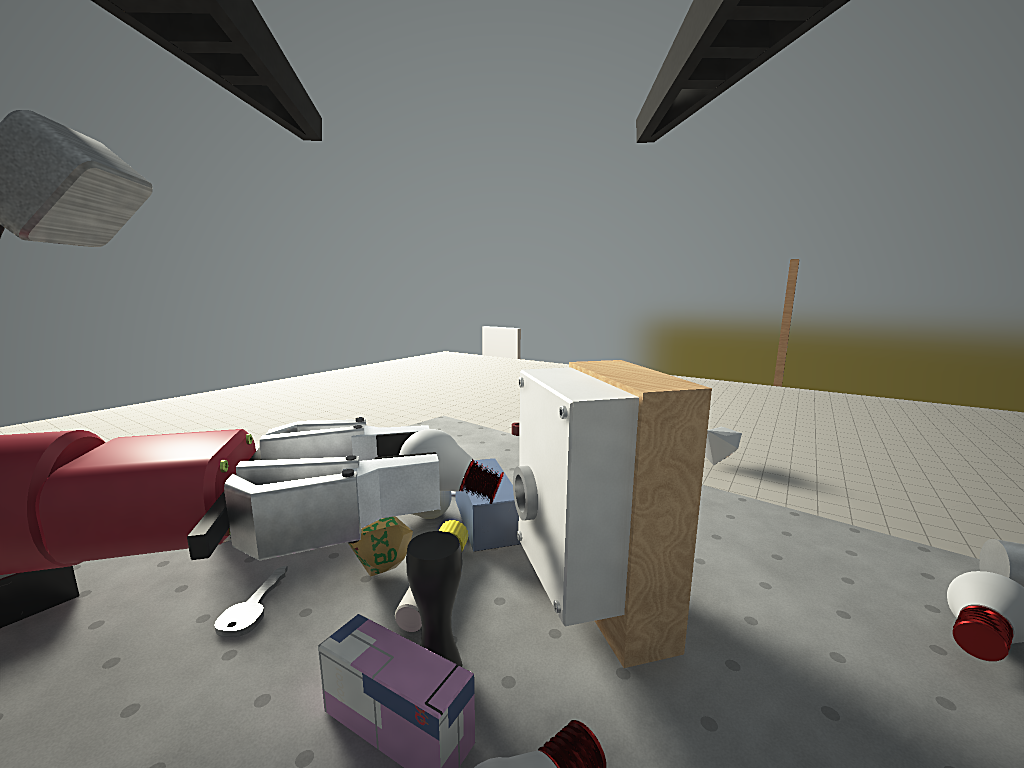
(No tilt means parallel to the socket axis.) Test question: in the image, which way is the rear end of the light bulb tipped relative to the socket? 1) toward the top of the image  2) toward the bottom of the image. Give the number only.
1
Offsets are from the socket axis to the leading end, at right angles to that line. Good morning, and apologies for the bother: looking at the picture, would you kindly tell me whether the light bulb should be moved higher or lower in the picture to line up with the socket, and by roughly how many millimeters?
Lower, by 3.4 mm
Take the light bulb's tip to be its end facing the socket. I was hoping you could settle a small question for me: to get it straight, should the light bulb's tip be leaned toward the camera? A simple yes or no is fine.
No
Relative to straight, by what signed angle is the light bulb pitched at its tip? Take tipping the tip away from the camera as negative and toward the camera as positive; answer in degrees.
+13°
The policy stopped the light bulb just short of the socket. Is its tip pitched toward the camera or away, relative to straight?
Its tip is pitched toward the camera.
